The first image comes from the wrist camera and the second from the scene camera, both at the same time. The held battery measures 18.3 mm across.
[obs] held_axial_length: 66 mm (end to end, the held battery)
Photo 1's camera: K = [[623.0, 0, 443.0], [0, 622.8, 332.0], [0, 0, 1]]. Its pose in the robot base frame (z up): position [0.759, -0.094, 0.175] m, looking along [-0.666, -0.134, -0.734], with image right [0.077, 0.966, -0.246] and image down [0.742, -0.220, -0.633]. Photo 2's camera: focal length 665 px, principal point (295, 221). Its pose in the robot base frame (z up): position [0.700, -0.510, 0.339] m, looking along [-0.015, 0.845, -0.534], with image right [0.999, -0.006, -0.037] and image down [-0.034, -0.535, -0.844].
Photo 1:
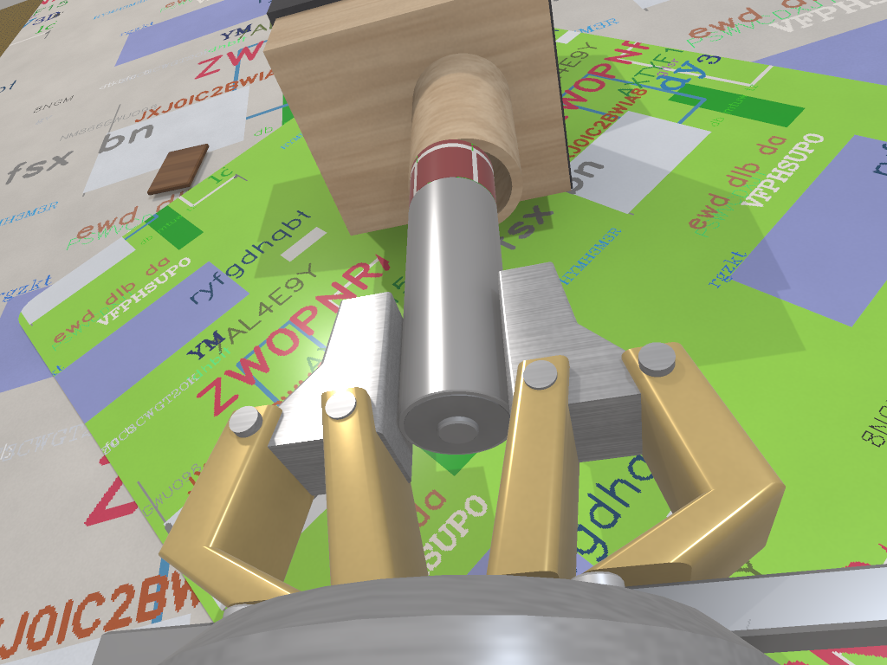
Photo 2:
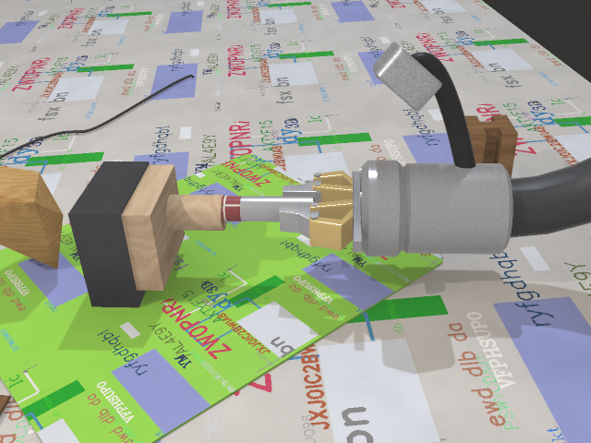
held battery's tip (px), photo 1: (452, 175)
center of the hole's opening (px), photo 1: (465, 189)
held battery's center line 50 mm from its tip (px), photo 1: (455, 350)
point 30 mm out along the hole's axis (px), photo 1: (469, 282)
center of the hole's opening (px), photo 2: (223, 212)
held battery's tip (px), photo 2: (223, 208)
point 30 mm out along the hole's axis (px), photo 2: (265, 212)
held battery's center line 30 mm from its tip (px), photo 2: (264, 208)
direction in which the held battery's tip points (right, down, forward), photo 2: [-1.00, -0.01, 0.08]
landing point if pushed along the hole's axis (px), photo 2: (222, 208)
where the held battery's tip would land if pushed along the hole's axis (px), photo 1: (452, 174)
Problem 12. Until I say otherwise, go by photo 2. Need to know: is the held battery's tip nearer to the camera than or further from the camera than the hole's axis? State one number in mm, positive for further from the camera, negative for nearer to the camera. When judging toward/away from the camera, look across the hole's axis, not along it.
-4.1
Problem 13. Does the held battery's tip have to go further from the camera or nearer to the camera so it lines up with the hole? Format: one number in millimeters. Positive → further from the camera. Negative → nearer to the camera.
4.1
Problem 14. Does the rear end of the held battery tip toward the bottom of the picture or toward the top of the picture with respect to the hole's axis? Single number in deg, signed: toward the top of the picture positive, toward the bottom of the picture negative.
0.0
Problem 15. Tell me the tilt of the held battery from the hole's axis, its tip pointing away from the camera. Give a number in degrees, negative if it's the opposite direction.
0.0
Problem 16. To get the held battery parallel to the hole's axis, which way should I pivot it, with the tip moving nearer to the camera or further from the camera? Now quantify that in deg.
0.0 deg
